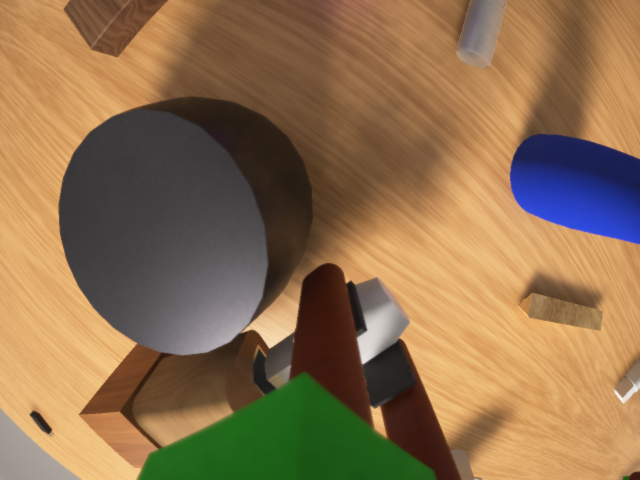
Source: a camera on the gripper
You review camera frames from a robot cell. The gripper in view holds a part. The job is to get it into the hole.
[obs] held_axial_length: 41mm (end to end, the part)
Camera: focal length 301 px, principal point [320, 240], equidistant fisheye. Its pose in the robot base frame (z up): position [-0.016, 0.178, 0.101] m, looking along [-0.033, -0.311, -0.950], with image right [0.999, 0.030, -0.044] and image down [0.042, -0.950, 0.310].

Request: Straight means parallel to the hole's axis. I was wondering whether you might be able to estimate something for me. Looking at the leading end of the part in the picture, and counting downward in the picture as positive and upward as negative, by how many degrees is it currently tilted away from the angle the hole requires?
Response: +14°

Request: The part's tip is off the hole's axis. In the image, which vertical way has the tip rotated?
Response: Down

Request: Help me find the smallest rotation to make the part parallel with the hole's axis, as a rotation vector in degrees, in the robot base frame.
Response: [2, -4, -14]

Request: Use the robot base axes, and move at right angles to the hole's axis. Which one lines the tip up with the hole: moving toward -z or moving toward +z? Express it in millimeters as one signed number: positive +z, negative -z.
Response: 0

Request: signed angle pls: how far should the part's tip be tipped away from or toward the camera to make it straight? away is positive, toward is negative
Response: -6°

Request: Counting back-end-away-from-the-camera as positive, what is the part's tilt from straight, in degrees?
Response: -6 degrees

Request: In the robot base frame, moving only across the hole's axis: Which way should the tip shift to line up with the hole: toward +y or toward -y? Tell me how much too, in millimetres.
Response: 1 mm +y

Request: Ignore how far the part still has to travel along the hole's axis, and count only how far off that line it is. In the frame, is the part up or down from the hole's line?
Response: It's down from the line in the frame.

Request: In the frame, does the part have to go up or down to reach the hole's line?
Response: It has to go up in the frame.

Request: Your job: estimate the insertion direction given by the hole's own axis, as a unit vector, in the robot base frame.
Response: [-0.89, -0.46, 0.00]
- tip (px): [280, 376]
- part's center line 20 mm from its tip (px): [332, 343]
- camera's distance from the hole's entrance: 9.5 cm
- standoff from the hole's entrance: 4 mm
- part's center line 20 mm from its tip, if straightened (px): [341, 357]
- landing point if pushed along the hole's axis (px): [268, 379]
